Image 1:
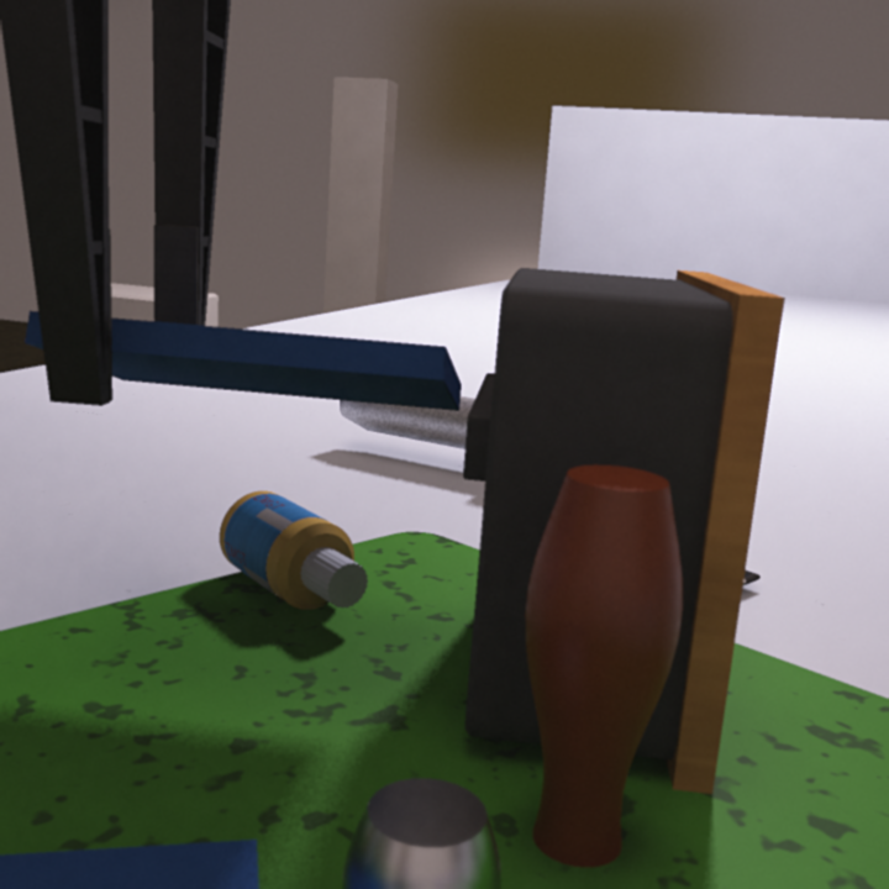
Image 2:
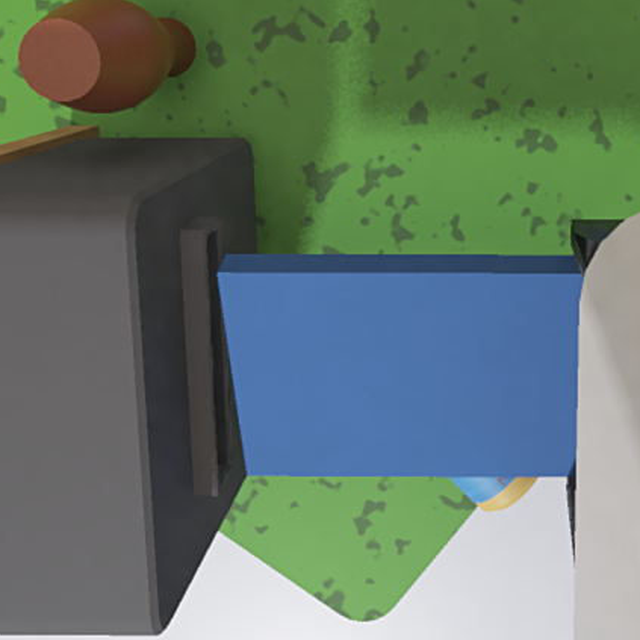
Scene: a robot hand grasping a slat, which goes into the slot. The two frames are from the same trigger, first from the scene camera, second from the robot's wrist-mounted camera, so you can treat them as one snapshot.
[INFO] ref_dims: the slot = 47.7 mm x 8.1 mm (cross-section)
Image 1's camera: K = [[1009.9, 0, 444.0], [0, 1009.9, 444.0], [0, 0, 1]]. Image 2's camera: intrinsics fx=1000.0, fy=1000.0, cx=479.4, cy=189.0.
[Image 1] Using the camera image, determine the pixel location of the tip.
[453, 382]

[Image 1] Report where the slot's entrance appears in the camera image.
[475, 419]

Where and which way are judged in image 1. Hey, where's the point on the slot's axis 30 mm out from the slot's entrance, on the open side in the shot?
[328, 406]

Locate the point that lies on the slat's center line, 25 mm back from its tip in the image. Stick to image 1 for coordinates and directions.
[330, 371]

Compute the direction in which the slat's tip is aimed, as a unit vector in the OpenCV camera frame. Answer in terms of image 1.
[0.99, 0.09, -0.09]

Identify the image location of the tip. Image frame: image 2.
[236, 369]

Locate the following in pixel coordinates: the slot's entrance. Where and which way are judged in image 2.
[219, 356]

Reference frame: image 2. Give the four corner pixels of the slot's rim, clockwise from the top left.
[207, 238], [219, 228], [230, 464], [220, 483]

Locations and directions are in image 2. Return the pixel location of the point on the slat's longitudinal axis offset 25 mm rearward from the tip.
[373, 370]

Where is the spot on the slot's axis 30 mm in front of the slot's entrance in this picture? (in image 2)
[378, 356]

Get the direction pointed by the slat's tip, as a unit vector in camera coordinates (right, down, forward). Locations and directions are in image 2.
[-1.00, 0.00, 0.01]

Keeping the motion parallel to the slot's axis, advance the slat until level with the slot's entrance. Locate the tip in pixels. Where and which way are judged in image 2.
[209, 369]

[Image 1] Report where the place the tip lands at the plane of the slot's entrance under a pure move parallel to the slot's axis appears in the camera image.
[478, 384]

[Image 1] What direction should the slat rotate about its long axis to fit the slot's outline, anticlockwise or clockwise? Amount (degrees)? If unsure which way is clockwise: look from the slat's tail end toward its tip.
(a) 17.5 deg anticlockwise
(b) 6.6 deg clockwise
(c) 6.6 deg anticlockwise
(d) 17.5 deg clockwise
d

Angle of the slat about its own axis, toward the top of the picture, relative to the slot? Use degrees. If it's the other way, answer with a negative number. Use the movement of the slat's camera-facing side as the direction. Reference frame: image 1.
17.5

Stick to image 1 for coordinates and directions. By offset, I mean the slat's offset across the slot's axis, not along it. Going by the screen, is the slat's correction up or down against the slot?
The correction is down on the screen.

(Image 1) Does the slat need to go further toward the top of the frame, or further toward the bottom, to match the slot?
Further toward the bottom

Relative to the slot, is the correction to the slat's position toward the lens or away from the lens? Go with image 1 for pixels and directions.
Away from the lens

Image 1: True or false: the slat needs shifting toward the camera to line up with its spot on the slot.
False

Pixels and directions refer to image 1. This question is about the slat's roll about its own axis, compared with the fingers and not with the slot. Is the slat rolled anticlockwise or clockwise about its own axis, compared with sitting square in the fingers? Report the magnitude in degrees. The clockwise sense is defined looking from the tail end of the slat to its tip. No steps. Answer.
17.5 deg anticlockwise

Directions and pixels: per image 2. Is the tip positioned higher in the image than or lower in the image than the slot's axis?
lower
